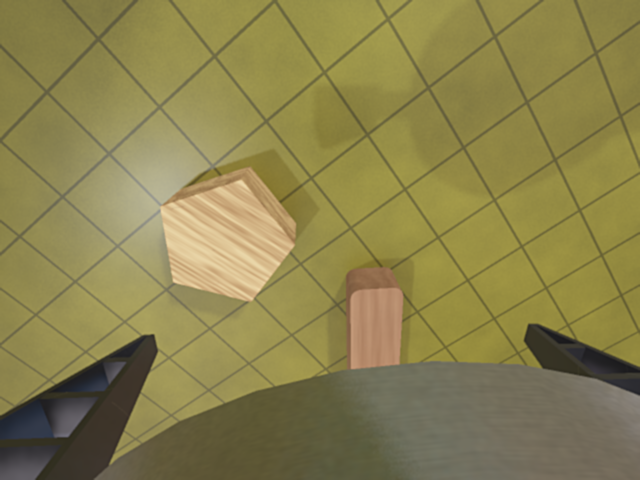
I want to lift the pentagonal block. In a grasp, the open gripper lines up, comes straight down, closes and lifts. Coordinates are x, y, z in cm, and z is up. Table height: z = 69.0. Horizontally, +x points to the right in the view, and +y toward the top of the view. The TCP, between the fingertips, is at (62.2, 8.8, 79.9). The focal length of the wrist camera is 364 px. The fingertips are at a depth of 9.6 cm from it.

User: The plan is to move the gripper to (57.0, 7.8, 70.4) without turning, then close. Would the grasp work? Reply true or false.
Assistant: true
